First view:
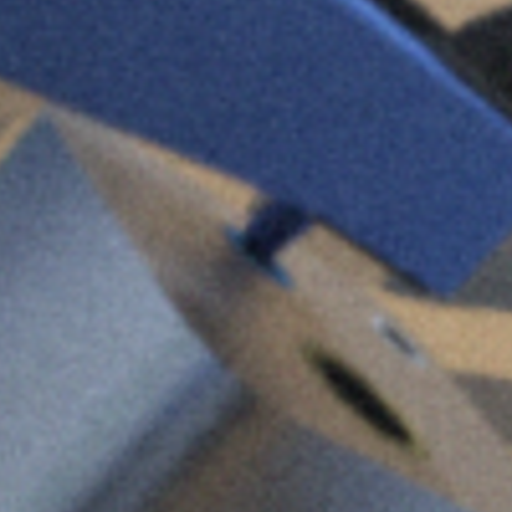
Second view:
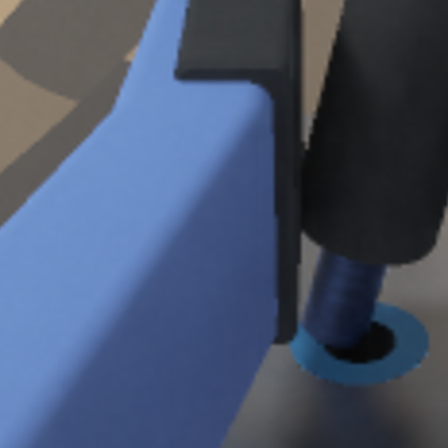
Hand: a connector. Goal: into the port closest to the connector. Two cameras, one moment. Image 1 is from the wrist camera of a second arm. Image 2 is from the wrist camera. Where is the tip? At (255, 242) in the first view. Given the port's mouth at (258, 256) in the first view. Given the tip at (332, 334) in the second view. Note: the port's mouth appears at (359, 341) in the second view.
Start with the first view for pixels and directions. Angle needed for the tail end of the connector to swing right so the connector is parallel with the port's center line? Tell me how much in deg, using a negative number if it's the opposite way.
-11
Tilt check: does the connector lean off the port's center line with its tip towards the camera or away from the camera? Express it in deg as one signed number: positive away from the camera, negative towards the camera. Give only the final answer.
9
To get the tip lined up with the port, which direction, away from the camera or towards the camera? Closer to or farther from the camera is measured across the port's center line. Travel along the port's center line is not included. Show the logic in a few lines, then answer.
The first view: tip at (255, 242), port at (258, 256)
The second view: tip at (332, 334), port at (359, 341)
Let g be the gap along the axis, d the offset away from the first view's camera, and s the offset to the right in the first view
s ≈ -1.4 mm
In the first view it looks 0.9 mm out along the axis: 0.98 g + 0.2 d = 0.9
In the second view it looks -2.2 mm across the axis (right is positive): -0.7 d + 0.72 s = -2.2
Solving: g = 0.6 mm, d = 1.7 mm
So: towards
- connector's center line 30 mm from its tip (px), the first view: (453, 93)
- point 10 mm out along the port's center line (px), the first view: (315, 193)
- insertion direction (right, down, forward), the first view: [-0.68, 0.73, 0.11]
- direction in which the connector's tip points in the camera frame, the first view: [-0.80, 0.55, 0.23]
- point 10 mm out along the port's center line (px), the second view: (357, 238)
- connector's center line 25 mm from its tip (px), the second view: (407, 68)
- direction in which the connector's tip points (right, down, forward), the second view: [-0.23, 0.86, 0.46]
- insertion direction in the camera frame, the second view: [0.01, 0.88, 0.48]
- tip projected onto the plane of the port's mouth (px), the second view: (332, 340)
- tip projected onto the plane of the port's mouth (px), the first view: (251, 246)
